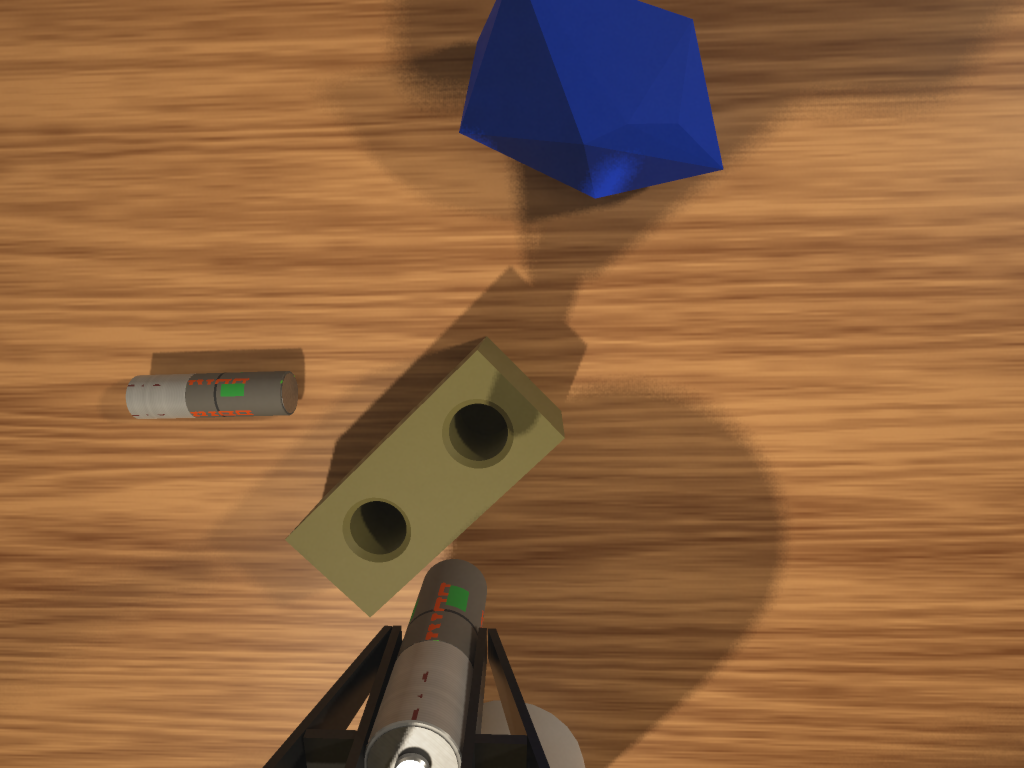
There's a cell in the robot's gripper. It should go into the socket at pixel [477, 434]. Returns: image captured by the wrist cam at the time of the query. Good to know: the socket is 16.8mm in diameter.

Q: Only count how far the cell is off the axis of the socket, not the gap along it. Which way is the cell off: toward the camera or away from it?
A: Away from the camera, 22.5 mm.
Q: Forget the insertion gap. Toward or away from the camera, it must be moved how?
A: Toward the camera
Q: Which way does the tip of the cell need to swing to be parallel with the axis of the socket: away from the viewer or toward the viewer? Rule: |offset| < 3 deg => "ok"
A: ok
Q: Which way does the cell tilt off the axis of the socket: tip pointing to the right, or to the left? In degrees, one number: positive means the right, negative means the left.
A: -1
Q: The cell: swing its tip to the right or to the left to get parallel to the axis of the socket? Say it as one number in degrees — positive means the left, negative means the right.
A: -1
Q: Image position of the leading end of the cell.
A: (454, 588)
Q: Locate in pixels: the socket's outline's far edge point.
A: (469, 461)
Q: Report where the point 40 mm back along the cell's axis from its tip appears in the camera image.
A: (424, 716)
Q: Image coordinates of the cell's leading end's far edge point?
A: (446, 616)
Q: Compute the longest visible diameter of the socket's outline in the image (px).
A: 60 px
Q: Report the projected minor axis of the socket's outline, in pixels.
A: 57 px
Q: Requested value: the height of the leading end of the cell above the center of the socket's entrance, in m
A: 0.0426 m
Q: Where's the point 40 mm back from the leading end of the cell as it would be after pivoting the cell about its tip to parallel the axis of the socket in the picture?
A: (421, 719)
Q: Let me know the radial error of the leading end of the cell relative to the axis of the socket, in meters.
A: 0.0231 m
